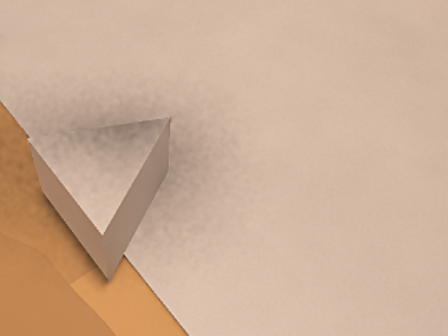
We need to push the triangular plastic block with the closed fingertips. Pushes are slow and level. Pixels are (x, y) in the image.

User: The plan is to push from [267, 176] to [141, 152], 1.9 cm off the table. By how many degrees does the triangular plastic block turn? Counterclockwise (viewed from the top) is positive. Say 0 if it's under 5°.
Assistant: 31
